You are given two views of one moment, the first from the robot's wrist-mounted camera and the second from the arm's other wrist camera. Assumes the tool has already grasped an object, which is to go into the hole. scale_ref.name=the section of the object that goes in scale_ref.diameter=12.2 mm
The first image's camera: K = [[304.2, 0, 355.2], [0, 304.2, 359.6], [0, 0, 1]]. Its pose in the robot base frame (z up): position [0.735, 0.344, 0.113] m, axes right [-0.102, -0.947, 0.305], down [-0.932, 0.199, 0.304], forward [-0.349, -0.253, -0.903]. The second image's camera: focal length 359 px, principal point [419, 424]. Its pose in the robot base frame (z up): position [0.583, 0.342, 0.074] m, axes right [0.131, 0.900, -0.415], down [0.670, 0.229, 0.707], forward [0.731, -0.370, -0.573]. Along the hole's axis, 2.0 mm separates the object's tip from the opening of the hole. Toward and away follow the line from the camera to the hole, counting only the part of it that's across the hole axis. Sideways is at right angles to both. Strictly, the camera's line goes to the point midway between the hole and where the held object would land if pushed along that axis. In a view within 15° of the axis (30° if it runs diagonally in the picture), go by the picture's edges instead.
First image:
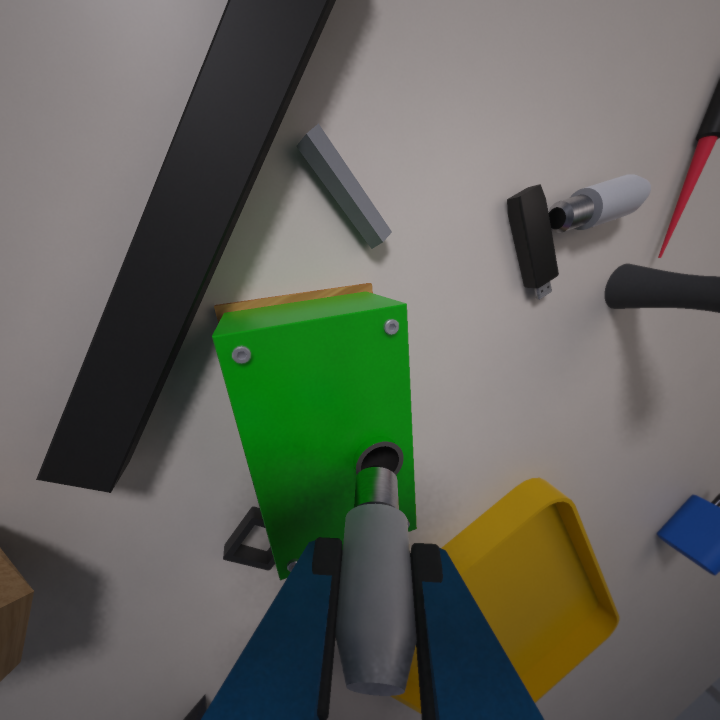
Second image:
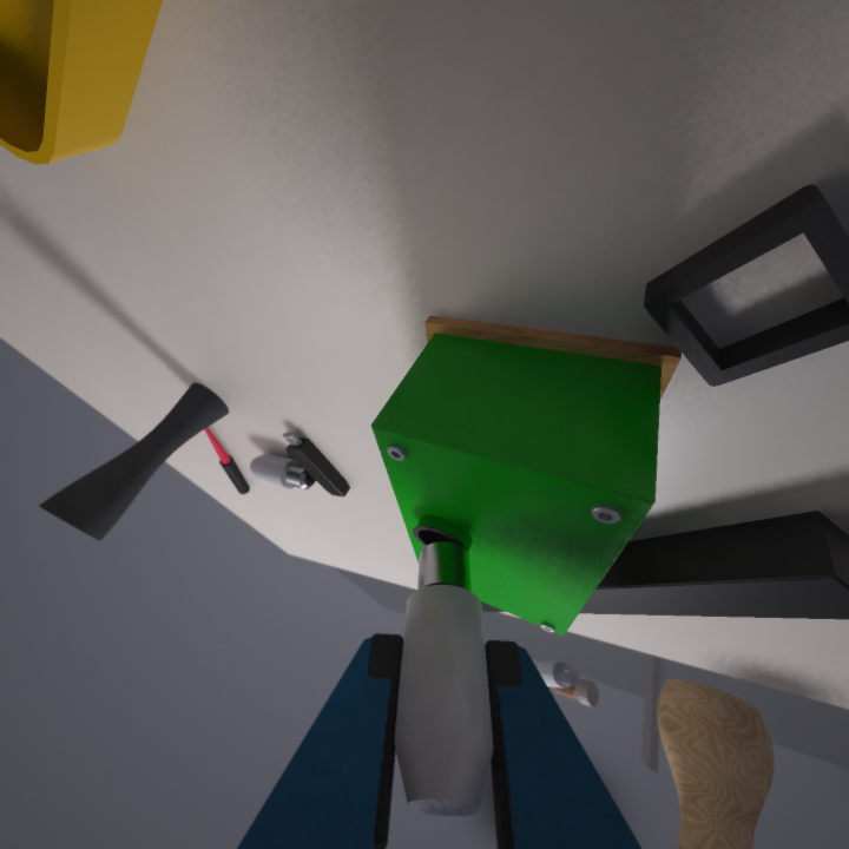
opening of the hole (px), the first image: [380, 464]
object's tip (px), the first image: [376, 474]
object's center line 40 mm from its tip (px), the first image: [375, 656]
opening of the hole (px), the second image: [440, 543]
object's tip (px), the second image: [444, 551]
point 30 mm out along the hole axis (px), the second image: [385, 671]
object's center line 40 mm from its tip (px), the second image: [443, 767]
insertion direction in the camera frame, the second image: [0.42, -0.71, 0.57]
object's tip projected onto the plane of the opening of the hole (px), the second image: [447, 543]
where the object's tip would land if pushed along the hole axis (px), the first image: [374, 470]

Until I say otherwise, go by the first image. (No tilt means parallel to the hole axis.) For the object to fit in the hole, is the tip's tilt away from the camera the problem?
No

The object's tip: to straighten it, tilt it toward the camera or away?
Away, by 6°.

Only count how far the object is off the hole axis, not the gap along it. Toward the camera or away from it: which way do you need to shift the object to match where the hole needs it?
Toward

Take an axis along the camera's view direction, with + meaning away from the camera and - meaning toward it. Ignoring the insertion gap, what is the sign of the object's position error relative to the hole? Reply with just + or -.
+

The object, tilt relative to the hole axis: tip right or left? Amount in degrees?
right, 26°
